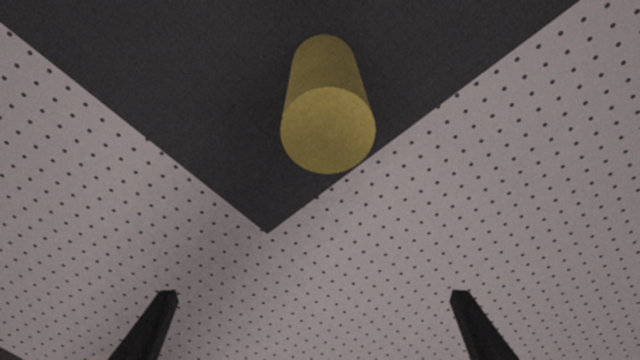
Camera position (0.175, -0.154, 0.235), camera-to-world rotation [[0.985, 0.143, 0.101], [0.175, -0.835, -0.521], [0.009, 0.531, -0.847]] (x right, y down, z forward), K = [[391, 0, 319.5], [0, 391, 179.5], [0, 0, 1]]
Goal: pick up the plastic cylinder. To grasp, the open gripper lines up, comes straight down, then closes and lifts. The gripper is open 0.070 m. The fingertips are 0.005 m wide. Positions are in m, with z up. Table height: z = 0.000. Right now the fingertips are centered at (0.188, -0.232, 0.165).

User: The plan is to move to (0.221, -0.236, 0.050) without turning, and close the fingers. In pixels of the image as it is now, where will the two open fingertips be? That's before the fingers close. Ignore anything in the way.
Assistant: (308, 134) and (442, 134)

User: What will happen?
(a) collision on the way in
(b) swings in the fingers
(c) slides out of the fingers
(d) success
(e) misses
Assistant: a
